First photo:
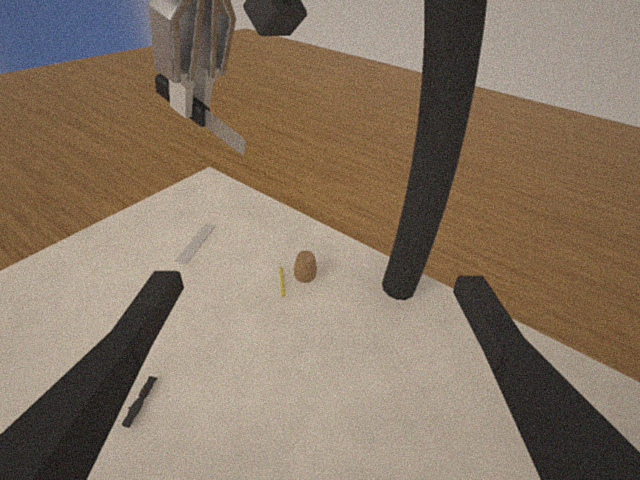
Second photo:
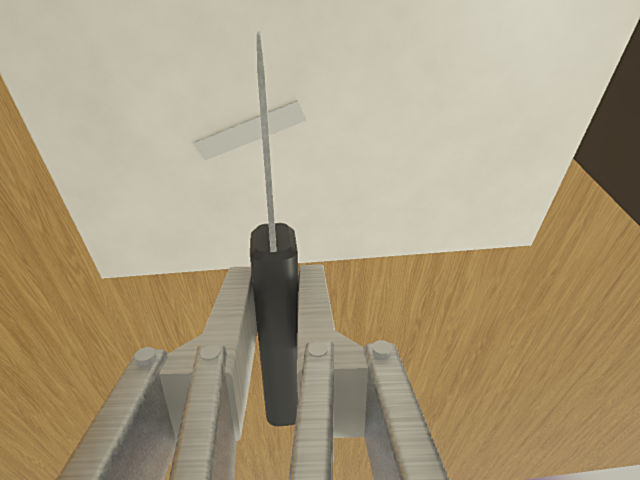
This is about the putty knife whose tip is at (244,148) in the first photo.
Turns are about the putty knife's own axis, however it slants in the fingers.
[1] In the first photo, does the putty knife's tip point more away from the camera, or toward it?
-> Toward
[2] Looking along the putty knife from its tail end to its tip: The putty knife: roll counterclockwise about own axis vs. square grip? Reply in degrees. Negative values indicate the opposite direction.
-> -5.1
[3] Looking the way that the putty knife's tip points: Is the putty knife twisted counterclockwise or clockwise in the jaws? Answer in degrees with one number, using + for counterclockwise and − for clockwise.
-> -5.1
